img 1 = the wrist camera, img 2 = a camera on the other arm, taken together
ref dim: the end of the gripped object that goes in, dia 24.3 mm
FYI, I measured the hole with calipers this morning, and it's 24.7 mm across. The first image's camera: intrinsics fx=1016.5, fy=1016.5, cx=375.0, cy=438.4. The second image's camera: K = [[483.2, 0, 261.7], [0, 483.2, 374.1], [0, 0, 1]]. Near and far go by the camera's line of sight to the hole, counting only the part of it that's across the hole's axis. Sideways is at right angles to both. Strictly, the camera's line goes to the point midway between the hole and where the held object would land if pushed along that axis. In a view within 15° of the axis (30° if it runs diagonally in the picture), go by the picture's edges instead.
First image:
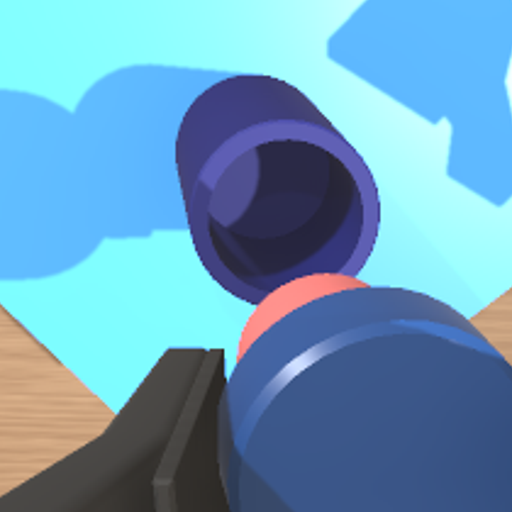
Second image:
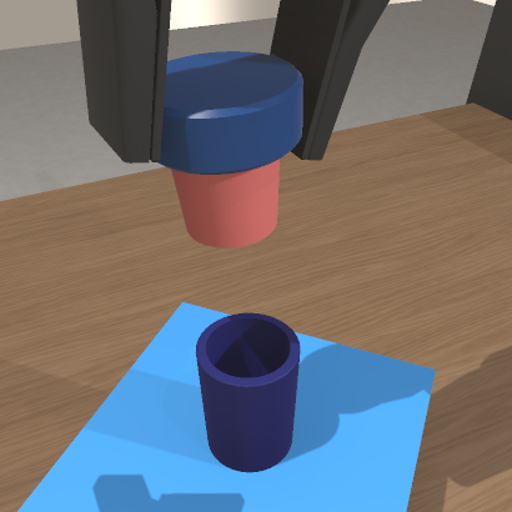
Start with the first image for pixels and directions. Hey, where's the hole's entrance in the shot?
(286, 219)

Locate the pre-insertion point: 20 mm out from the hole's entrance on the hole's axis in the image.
(307, 258)

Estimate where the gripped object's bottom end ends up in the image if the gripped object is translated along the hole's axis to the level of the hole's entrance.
(283, 268)

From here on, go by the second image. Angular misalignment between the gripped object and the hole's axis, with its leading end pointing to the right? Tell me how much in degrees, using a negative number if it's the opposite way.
3

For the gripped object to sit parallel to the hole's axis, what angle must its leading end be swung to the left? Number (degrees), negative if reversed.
3

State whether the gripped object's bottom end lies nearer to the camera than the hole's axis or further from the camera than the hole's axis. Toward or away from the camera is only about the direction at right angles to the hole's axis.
Further

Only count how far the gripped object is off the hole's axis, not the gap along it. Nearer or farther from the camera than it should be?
farther

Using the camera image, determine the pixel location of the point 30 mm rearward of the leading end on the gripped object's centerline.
(217, 86)

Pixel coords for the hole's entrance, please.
(248, 346)

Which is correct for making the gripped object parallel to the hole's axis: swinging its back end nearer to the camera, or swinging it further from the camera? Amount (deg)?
Further, 1°

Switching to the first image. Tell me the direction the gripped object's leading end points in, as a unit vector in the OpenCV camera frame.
[-0.27, -0.47, 0.84]

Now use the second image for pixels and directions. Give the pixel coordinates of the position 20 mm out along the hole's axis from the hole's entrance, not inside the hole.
(246, 291)

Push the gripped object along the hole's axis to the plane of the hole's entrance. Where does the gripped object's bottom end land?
(236, 329)

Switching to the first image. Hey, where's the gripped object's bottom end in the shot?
(321, 355)

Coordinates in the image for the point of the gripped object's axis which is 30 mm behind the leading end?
(386, 467)

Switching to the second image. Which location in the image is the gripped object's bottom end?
(231, 221)

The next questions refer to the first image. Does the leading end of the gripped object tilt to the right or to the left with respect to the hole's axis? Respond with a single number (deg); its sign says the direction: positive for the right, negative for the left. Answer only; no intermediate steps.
-3

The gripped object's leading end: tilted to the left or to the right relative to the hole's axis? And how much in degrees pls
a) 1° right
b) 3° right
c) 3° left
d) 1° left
c
